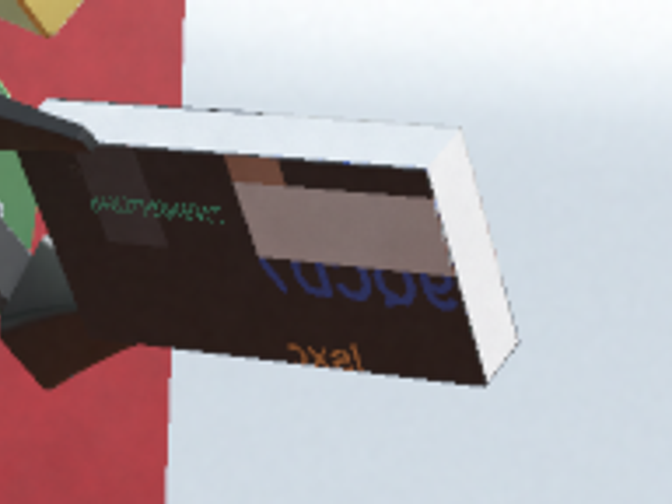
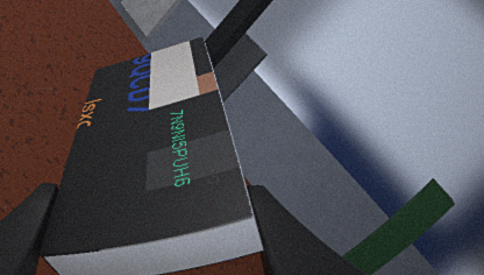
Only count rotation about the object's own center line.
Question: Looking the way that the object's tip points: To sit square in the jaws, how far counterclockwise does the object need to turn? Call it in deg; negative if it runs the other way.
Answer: -18.6
